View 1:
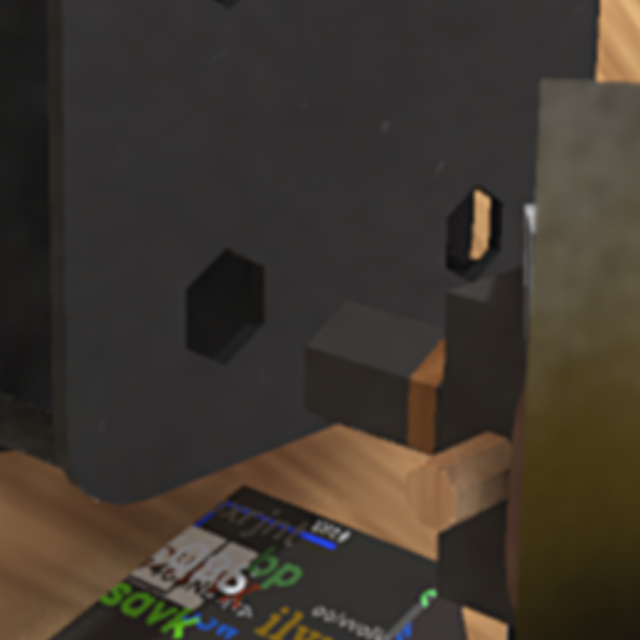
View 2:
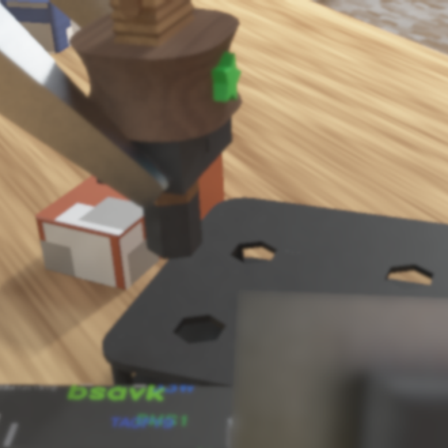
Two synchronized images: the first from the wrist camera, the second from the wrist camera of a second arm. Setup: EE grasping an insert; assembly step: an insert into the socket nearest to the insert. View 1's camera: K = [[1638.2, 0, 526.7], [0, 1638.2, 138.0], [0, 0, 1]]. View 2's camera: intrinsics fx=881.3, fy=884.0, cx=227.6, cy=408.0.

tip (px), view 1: (342, 363)
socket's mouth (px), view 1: (226, 306)
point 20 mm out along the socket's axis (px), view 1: (363, 349)
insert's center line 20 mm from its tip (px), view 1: (504, 414)
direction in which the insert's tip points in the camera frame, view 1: [-0.80, -0.15, 0.58]
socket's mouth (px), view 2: (199, 328)
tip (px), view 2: (174, 246)
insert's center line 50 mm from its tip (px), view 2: (154, 17)
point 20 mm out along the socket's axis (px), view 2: (194, 256)
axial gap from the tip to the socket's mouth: 22 mm
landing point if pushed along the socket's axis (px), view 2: (181, 325)
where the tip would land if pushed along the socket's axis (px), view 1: (192, 315)

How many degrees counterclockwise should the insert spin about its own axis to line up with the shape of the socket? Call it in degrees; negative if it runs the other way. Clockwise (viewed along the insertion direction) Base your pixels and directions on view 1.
0

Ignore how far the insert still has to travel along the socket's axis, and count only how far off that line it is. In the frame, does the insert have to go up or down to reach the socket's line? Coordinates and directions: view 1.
It has to go up in the frame.

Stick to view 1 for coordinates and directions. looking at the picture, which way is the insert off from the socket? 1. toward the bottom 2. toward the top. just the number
1

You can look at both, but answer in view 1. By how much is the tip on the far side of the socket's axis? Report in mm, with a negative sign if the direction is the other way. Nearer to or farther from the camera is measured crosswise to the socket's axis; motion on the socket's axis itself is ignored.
-4

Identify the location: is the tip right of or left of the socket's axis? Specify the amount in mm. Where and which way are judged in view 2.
left, 4 mm

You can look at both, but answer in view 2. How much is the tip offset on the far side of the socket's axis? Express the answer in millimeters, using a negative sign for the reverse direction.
2

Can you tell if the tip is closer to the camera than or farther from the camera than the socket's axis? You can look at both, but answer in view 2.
farther
